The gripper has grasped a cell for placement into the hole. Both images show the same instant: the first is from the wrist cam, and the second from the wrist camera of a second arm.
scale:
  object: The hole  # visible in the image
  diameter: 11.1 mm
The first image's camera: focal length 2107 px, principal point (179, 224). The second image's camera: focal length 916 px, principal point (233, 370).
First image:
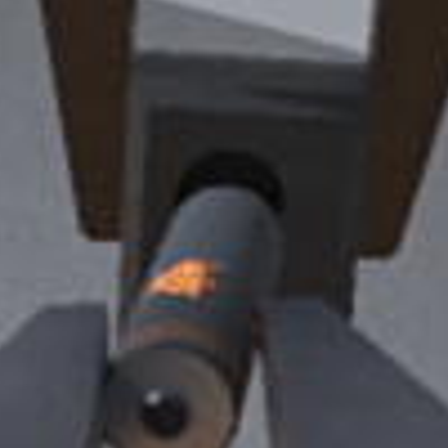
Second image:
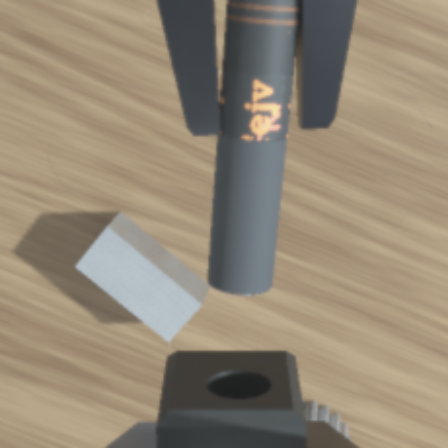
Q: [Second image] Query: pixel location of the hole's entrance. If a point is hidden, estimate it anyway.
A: (238, 384)

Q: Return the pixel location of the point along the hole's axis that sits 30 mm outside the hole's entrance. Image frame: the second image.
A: (238, 212)

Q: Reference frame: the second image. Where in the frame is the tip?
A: (239, 285)

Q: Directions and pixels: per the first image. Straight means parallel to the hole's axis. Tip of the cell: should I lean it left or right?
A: Left.

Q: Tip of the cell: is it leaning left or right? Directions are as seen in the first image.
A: Right.

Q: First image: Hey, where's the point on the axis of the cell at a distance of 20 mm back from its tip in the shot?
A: (203, 308)

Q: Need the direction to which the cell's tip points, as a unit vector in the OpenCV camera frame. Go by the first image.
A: [0.12, -0.27, 0.96]

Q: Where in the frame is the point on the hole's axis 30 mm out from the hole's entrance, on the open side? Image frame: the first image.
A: (224, 295)

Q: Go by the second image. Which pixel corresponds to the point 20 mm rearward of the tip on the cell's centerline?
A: (250, 160)

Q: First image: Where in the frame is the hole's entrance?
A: (229, 202)

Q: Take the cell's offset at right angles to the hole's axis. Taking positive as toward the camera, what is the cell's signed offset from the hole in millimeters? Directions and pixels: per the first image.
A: +1.4 mm

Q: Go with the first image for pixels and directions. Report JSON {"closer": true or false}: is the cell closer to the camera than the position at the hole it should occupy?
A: {"closer": true}

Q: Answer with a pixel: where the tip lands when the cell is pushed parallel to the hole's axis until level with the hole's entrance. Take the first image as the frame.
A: (229, 189)

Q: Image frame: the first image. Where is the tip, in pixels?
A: (226, 241)

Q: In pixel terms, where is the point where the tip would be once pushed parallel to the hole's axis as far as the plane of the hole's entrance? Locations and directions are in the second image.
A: (239, 388)
